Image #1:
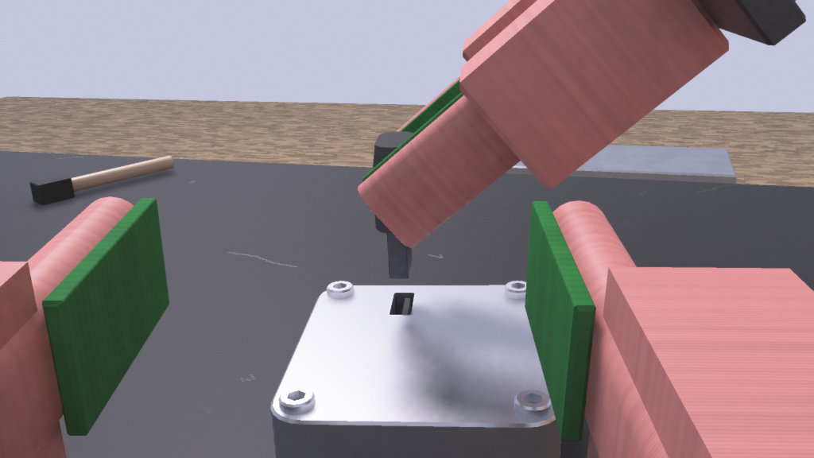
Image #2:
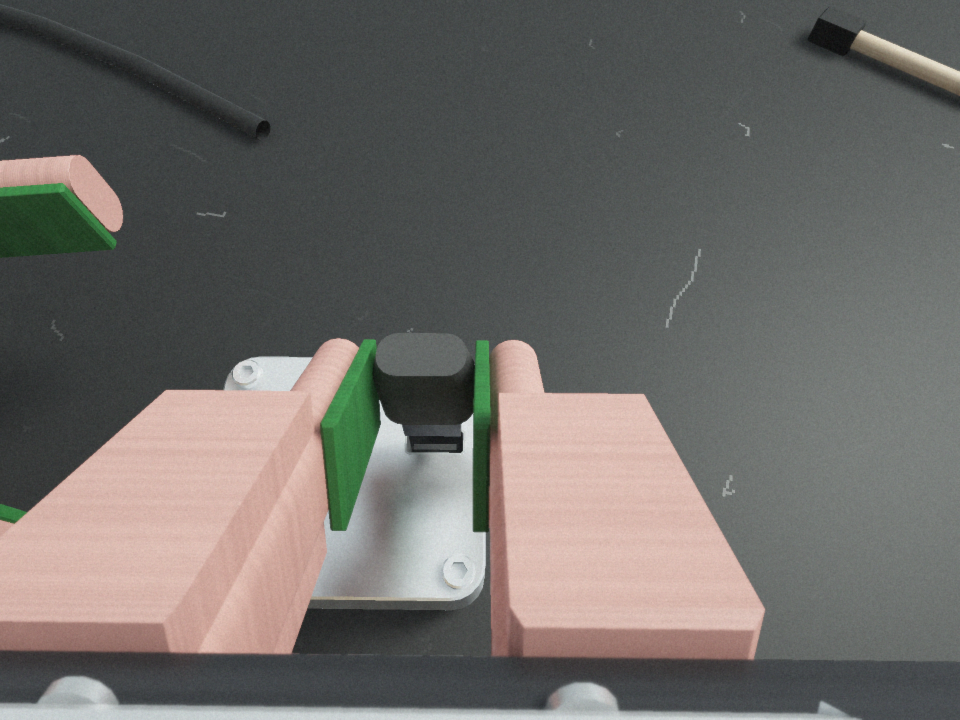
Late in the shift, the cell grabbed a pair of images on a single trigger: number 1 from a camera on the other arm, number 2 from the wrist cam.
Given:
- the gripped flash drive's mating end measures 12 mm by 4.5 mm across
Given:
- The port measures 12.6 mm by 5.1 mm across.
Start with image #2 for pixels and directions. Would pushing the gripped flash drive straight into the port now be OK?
Yes. It's lined up and straight, so guide it straight in.
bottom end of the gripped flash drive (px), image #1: (400, 269)
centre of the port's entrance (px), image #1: (402, 303)
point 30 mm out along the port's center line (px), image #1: (397, 184)
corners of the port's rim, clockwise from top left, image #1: (394, 292), (414, 292), (410, 315), (389, 315)
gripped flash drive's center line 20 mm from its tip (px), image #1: (397, 188)
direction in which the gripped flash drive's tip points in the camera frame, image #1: [0.04, 0.94, 0.34]
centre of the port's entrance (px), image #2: (435, 441)
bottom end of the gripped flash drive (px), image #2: (433, 426)
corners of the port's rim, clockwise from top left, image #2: (407, 430), (463, 431), (462, 452), (406, 452)
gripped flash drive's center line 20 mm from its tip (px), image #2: (426, 384)
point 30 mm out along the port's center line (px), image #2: (425, 382)
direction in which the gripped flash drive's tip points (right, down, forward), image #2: [0.00, 0.47, 0.88]
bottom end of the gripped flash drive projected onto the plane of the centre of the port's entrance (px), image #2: (435, 441)
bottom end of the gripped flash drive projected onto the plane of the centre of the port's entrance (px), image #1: (402, 303)
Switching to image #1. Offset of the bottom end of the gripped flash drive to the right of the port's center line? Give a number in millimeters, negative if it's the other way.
0.0
